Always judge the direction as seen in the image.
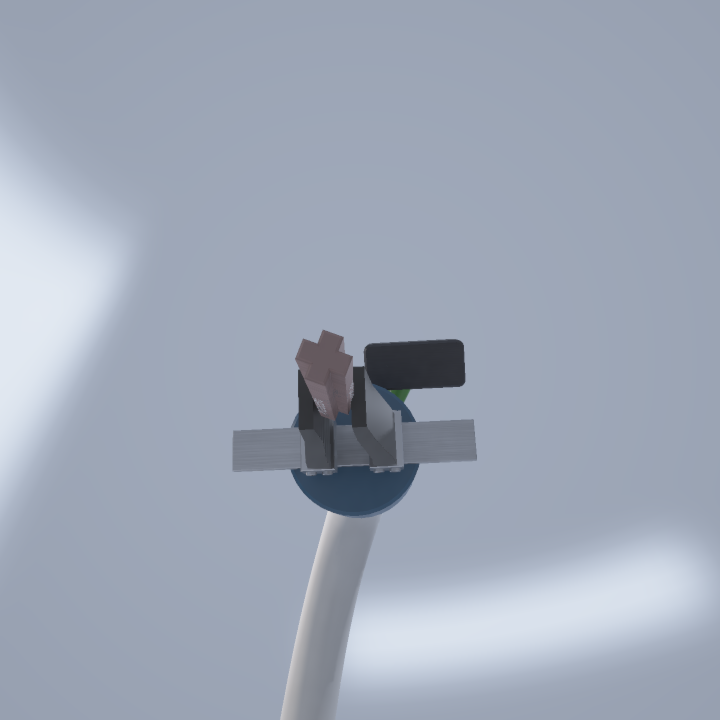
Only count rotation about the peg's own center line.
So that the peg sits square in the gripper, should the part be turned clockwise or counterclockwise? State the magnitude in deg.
Counterclockwise, 22 deg

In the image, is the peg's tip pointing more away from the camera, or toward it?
Toward

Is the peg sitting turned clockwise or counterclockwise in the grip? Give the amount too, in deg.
Clockwise, 22 deg
